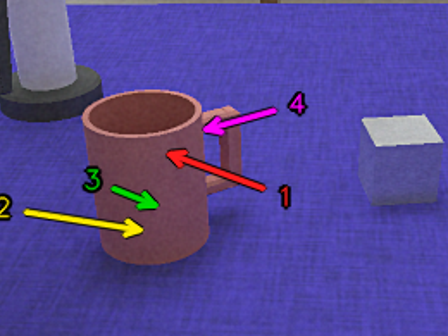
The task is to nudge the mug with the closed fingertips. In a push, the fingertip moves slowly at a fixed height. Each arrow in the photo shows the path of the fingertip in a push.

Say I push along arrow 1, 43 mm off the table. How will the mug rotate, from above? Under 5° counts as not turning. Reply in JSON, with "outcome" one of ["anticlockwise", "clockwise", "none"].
{"outcome": "anticlockwise"}
